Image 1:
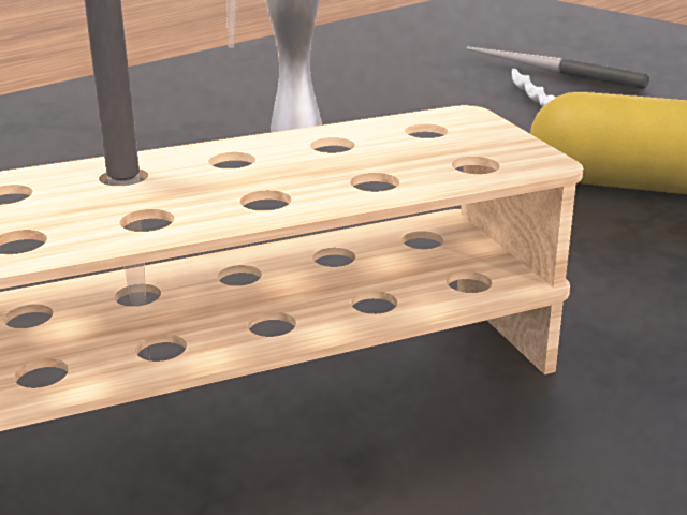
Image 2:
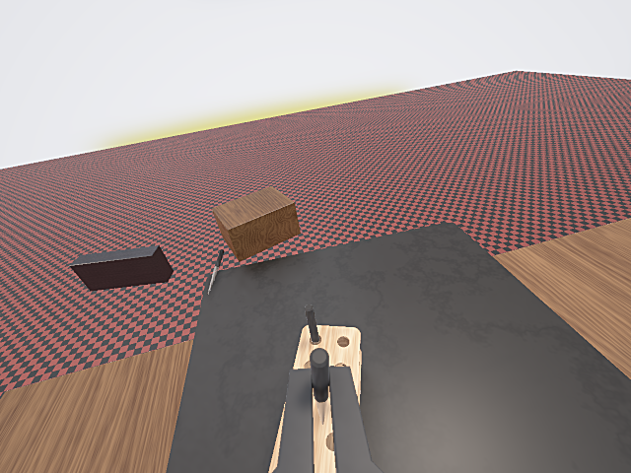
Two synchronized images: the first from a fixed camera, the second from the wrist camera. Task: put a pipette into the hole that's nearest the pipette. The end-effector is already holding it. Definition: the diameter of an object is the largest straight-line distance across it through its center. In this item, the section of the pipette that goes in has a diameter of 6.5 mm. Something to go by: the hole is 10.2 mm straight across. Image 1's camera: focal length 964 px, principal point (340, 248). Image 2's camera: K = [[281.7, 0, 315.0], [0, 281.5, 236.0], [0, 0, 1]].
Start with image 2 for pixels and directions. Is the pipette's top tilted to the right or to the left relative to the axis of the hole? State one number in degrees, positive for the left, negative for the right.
-3
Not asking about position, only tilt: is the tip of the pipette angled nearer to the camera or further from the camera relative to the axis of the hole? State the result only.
further
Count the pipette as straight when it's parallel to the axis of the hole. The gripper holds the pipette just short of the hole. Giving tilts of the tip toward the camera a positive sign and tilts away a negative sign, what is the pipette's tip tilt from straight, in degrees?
-10°
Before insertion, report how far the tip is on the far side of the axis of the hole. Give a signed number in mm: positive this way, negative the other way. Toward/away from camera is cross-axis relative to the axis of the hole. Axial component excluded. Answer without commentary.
1.4
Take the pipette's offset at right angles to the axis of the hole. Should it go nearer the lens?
Yes
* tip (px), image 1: (230, 47)
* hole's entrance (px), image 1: (232, 160)
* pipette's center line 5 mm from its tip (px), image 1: (231, 22)
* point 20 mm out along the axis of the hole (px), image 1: (226, 69)
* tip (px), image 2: (322, 423)
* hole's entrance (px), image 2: (333, 441)
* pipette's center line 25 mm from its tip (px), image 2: (322, 411)
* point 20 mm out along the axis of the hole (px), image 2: (330, 428)
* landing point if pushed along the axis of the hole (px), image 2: (327, 440)
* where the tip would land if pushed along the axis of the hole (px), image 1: (238, 166)
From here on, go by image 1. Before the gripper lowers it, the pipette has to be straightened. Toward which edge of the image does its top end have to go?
Left
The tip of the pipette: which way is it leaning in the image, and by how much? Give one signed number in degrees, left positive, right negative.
6°
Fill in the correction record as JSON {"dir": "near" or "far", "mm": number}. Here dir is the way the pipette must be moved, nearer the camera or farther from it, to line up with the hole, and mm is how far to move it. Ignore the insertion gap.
{"dir": "far", "mm": 3.8}
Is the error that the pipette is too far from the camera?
No
